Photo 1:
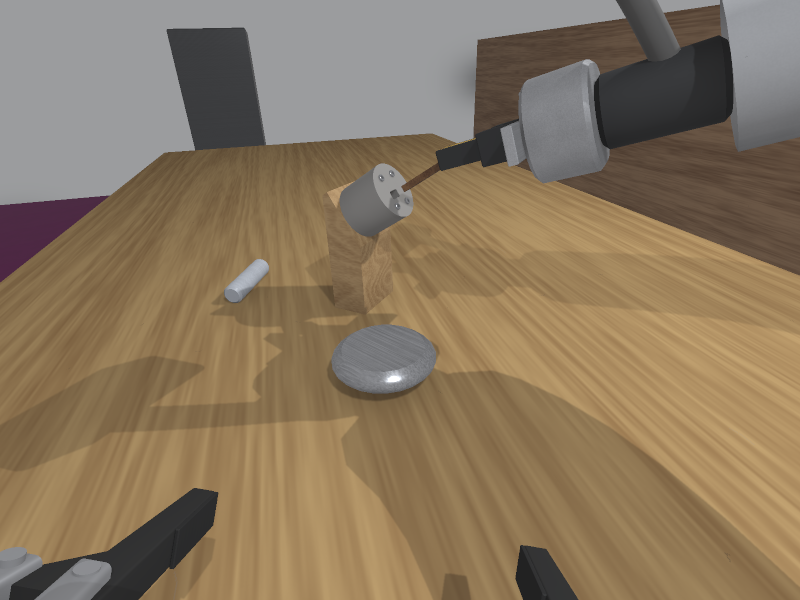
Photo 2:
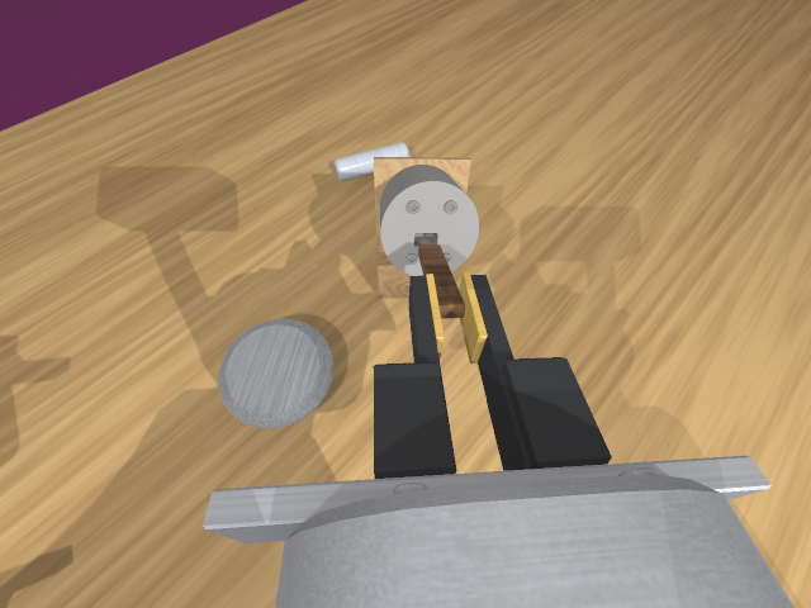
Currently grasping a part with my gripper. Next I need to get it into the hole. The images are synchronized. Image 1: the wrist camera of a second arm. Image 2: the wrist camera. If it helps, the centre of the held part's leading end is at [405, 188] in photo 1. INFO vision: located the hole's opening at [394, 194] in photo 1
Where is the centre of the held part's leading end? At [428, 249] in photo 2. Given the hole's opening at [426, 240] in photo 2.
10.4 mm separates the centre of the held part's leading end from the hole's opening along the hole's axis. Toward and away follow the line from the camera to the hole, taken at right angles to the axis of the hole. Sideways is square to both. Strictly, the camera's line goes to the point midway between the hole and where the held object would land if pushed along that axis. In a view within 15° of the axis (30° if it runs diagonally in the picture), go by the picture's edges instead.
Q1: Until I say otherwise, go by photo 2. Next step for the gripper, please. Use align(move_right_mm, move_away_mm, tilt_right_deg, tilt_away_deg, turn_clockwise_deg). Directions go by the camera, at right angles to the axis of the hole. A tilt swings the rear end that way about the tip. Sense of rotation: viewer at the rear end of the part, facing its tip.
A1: align(0.2, -0.2, 0, 0, 0)
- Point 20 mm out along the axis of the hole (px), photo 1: [414, 181]
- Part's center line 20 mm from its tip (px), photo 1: [425, 174]
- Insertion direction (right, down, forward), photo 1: [-0.73, 0.31, 0.61]
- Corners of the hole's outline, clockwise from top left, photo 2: [414, 233], [438, 233], [437, 246], [414, 246]
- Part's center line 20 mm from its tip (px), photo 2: [436, 270]
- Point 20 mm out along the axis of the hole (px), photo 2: [432, 258]
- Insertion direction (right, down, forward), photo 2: [-0.08, -0.56, 0.82]
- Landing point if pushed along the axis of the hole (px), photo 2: [425, 240]
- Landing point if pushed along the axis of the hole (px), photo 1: [395, 194]
